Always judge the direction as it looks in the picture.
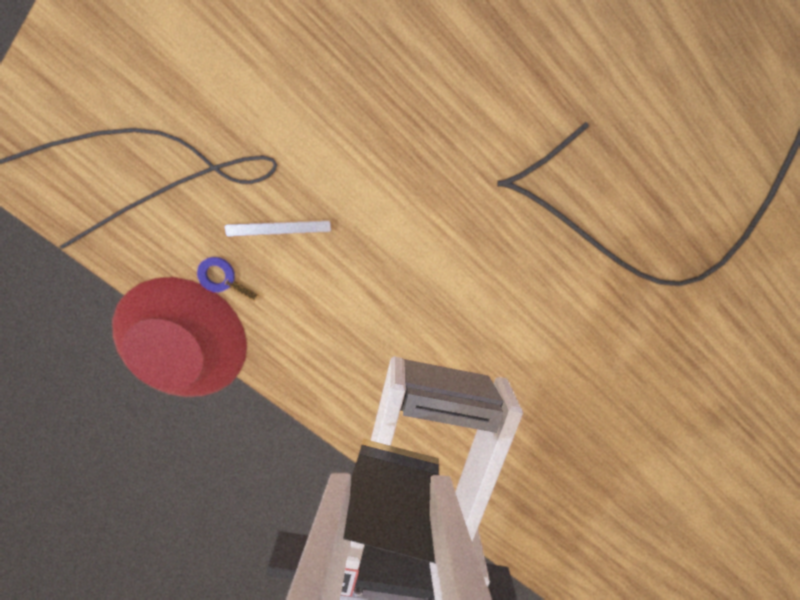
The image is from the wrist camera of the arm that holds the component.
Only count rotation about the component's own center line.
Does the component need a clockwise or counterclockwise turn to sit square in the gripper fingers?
counterclockwise
